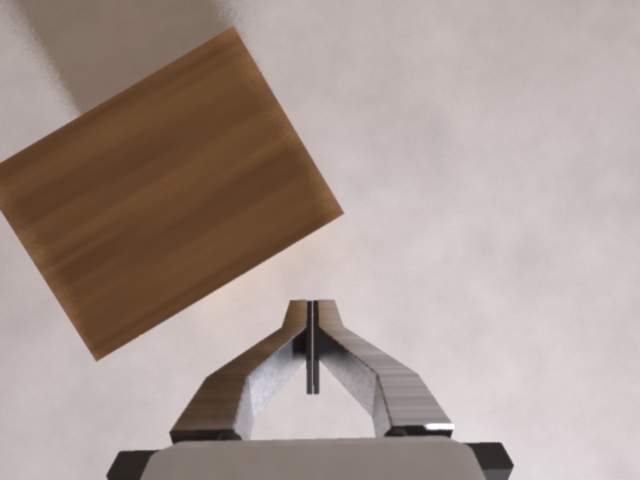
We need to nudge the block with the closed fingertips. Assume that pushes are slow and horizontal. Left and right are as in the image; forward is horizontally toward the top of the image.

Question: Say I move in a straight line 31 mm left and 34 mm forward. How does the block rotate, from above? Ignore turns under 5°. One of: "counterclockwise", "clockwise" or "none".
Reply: none

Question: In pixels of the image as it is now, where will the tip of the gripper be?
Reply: (233, 228)
